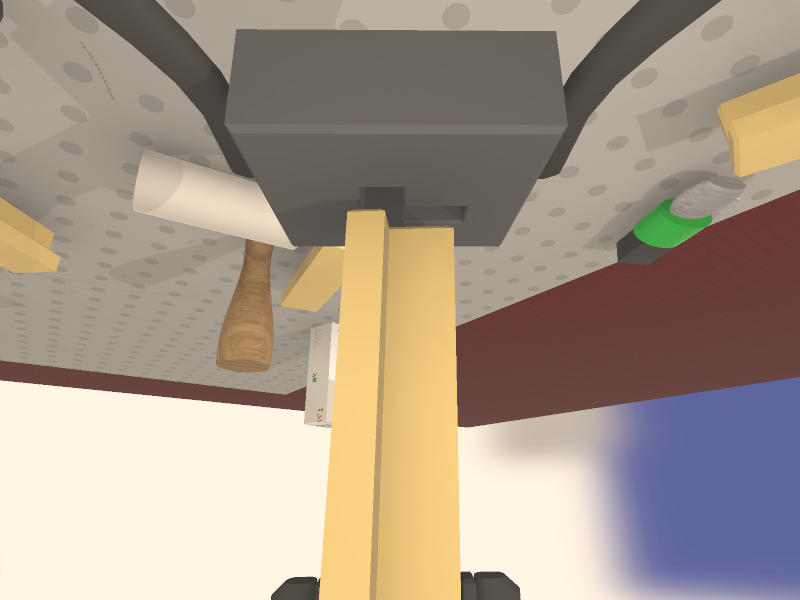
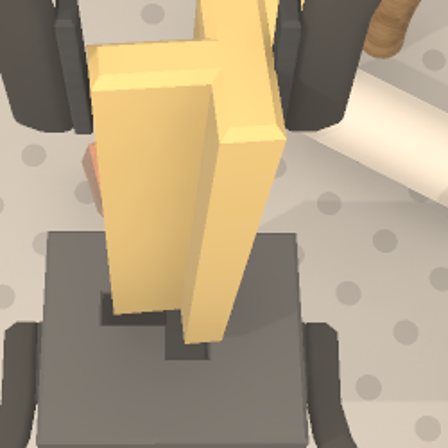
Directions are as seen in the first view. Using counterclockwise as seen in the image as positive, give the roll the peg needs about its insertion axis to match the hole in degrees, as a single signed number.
-6
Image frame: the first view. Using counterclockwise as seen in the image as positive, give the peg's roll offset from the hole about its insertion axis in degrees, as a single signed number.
6
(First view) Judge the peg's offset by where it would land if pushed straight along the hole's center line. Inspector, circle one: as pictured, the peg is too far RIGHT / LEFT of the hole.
Left
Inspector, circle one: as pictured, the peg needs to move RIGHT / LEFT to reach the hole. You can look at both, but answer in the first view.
Right
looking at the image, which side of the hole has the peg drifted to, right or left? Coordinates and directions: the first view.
left
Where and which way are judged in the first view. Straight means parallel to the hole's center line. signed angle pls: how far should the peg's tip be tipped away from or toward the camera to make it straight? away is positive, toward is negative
-4°
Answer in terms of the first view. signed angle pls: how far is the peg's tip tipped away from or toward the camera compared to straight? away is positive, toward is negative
+4°
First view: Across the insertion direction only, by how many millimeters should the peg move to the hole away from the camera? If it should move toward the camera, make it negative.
-0.7 mm
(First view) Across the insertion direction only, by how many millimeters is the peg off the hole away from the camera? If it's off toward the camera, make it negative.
+0.7 mm
